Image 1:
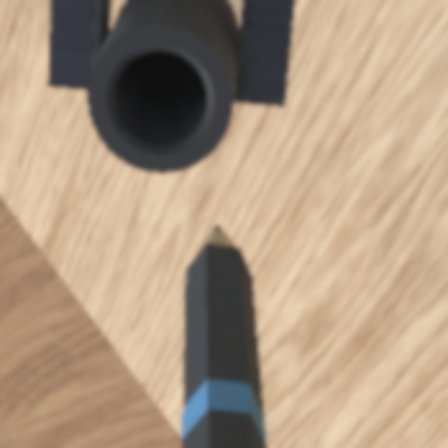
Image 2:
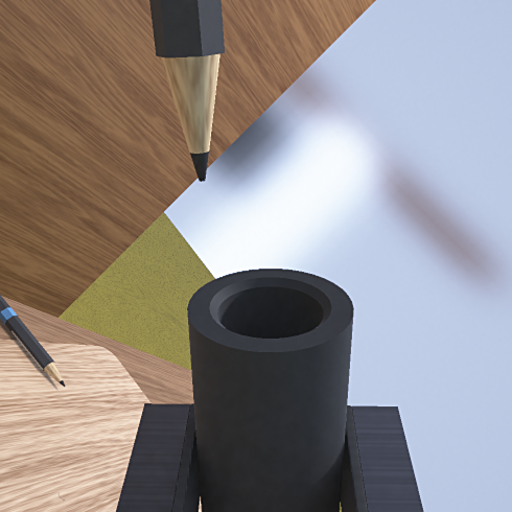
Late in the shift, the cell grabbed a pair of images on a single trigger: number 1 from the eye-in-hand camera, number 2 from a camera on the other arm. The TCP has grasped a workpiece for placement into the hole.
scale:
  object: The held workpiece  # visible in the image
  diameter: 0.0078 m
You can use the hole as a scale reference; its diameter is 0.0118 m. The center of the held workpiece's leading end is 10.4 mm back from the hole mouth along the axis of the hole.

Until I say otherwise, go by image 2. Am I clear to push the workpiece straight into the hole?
No. Tilt the workpiece's tail end 2° right and 2° to the near side, pivoting on its leading end. Shift the workpiece 7.5 mm right and 12.9 mm to the near side. Then guide it straight in.
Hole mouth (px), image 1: [160, 100]
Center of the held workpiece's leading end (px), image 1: [217, 228]
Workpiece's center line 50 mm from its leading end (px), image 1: [223, 415]
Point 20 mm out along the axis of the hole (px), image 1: [148, 143]
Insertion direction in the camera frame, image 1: [0.04, -0.51, 0.86]
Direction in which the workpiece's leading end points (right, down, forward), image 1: [-0.01, -0.54, 0.84]
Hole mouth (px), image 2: [270, 305]
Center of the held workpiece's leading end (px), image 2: [202, 180]
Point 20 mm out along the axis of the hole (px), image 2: [270, 125]
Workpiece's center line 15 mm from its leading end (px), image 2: [189, 51]
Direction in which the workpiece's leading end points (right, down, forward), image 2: [0.05, 0.91, 0.40]
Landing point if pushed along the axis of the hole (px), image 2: [206, 257]
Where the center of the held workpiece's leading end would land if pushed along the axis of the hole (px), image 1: [220, 202]
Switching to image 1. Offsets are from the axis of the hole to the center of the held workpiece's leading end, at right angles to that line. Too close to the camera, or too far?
Too far.
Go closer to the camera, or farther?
Closer.
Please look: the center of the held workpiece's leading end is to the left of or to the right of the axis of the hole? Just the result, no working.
Right
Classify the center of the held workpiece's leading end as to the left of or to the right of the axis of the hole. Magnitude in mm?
Right, 9.7 mm
